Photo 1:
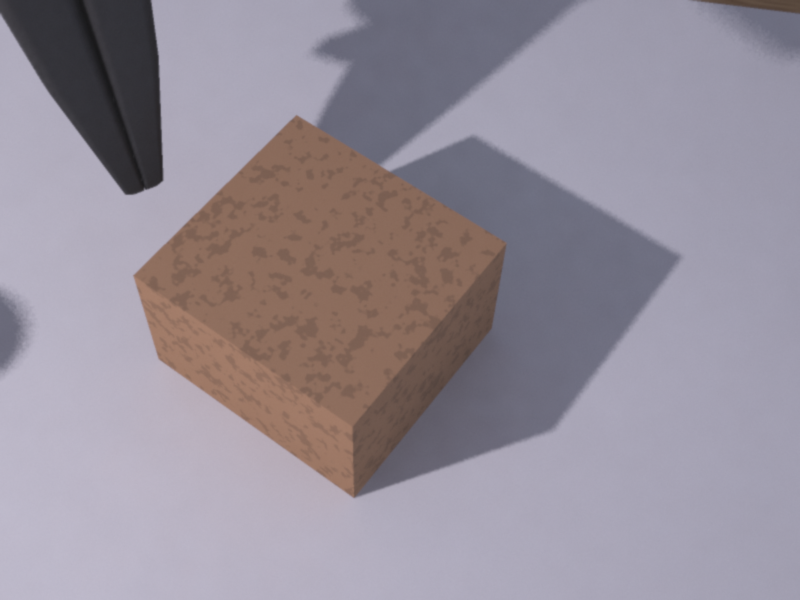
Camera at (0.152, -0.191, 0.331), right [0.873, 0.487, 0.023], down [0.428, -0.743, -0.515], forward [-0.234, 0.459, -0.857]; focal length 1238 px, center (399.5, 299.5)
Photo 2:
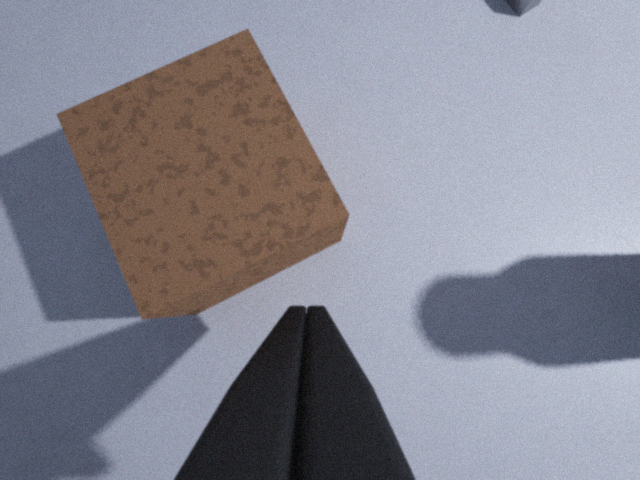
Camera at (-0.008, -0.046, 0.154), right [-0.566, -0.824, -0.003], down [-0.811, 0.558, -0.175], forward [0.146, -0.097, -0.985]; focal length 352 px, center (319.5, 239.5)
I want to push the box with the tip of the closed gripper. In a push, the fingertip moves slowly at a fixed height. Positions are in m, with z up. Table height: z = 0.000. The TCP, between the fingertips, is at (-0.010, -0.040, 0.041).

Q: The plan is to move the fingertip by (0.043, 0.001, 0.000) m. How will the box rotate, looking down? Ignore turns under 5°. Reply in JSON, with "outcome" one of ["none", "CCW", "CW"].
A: {"outcome": "none"}

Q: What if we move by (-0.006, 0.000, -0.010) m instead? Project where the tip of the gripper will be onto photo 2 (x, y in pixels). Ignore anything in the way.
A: (318, 330)

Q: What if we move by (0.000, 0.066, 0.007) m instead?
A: (109, 455)

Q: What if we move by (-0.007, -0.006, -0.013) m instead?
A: (333, 322)

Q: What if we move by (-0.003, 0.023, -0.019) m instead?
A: (261, 359)

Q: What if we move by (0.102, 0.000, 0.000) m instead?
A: (146, 75)
